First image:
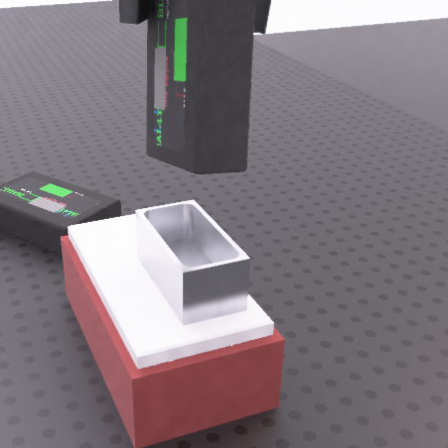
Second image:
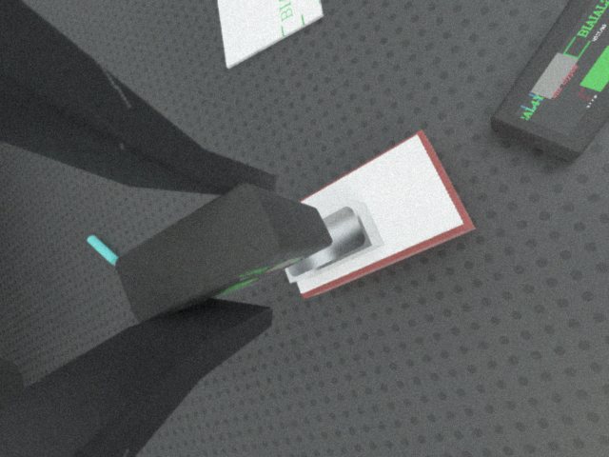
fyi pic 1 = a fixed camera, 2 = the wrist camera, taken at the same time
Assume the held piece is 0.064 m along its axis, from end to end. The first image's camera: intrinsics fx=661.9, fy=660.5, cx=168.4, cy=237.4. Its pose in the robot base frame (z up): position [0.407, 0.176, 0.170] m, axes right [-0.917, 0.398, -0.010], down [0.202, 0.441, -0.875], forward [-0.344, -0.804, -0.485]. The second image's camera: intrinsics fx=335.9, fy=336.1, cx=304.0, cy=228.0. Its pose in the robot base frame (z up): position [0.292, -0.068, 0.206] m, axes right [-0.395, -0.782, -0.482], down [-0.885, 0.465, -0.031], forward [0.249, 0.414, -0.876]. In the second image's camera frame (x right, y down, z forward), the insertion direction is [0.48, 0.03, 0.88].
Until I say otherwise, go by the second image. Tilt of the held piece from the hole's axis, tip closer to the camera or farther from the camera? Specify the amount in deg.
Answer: farther, 14 degrees

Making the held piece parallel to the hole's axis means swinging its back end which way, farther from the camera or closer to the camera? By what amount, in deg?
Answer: farther, 14 degrees

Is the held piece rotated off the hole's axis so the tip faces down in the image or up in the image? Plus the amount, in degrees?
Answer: up, 1 degree

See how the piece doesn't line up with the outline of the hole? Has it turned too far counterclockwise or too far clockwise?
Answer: counterclockwise

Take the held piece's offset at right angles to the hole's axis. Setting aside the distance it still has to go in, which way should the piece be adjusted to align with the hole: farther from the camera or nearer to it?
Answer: Nearer

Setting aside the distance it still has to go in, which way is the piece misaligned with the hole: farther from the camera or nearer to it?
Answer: Farther

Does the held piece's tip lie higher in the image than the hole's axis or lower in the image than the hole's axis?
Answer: lower

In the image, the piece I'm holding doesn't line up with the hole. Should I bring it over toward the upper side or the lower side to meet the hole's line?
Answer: upper

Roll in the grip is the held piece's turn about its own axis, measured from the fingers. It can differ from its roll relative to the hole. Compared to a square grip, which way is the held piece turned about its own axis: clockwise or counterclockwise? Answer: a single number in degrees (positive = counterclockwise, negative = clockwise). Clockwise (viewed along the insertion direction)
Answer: +30
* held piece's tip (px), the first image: (193, 162)
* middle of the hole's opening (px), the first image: (188, 232)
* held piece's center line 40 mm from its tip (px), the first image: (197, 31)
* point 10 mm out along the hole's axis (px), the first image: (188, 206)
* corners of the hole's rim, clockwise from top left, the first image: (140, 211), (191, 202), (243, 256), (185, 269)
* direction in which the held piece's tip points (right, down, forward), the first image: [-0.02, 0.96, 0.26]
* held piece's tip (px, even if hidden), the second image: (281, 246)
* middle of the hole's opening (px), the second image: (319, 242)
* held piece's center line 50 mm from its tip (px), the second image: (221, 253)
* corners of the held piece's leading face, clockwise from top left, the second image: (234, 250), (314, 206), (333, 242), (250, 285)
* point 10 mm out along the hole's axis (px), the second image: (309, 243)
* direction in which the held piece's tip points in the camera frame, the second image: [0.26, 0.02, 0.97]
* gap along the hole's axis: 27.4 mm
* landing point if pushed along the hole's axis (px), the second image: (312, 245)
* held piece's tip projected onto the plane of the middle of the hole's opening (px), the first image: (192, 238)

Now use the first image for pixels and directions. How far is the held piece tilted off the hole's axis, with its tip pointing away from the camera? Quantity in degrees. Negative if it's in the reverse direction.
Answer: -14
